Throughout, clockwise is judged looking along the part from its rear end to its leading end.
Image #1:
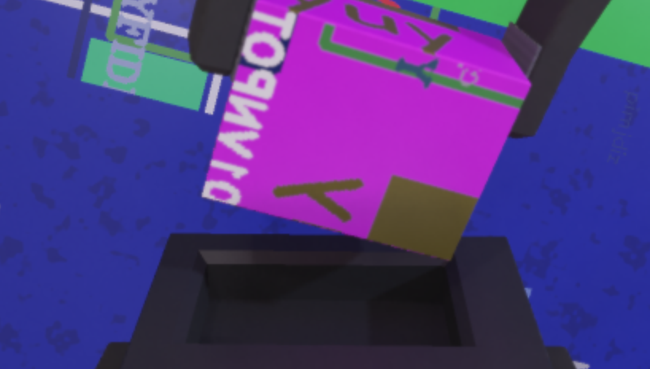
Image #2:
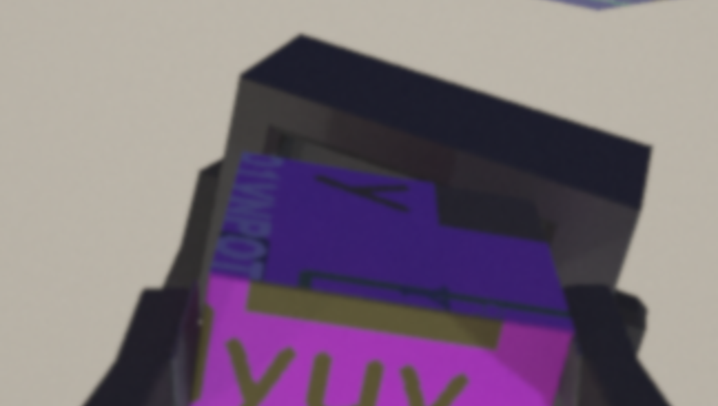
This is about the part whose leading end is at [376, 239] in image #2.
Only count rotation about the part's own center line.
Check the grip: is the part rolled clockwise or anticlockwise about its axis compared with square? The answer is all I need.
Clockwise

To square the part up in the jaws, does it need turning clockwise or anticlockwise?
Anticlockwise
